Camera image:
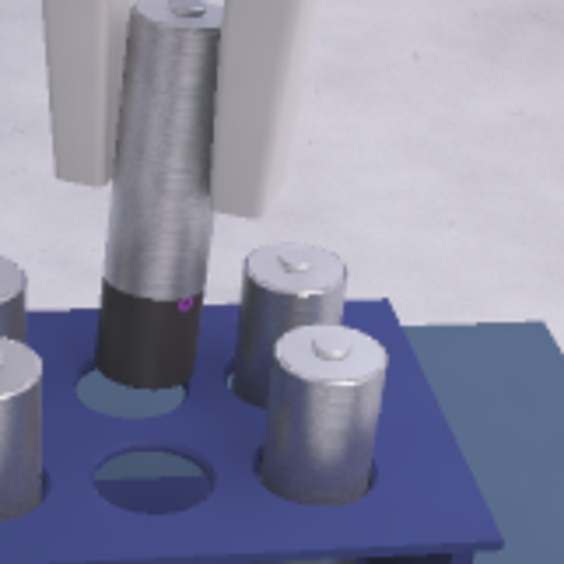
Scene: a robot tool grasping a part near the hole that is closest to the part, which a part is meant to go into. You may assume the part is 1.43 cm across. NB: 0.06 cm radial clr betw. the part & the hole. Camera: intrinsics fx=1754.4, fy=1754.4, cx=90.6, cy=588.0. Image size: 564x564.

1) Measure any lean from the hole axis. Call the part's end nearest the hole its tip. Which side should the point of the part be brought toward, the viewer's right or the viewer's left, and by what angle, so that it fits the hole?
The viewer's right, 3.3°
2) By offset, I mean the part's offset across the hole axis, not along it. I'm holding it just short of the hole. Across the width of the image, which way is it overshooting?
To the right.
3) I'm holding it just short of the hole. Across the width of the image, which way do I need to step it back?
To the left.
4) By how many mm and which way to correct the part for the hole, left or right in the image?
1.7 mm left
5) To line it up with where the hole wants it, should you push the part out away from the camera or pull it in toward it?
Pull in
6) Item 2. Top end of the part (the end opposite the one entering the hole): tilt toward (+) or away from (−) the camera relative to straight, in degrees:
-6.1°
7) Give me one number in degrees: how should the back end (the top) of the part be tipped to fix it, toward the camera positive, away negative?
+6.1°
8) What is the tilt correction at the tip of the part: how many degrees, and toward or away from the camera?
6.1° away from the camera
